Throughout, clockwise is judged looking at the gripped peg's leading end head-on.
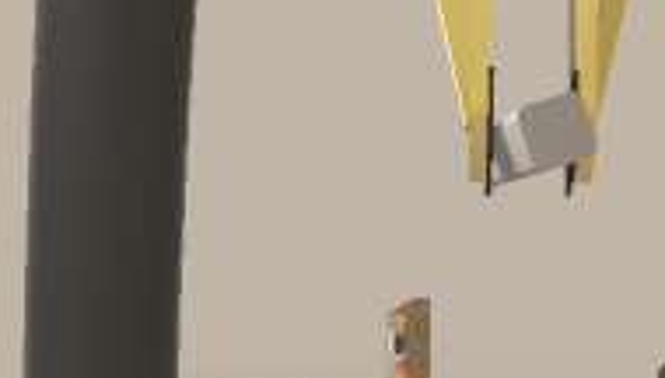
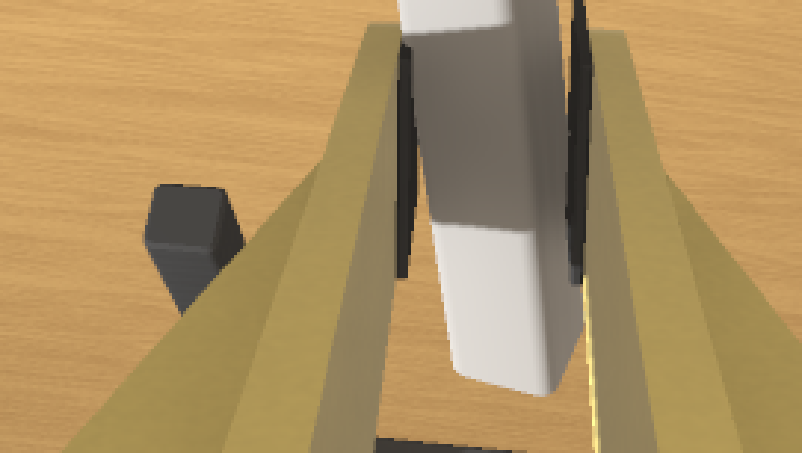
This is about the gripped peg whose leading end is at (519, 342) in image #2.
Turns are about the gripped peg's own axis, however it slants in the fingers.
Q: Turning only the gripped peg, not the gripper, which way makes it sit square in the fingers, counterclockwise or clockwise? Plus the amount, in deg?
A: Clockwise, 20 degrees

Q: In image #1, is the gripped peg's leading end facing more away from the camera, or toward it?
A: Toward
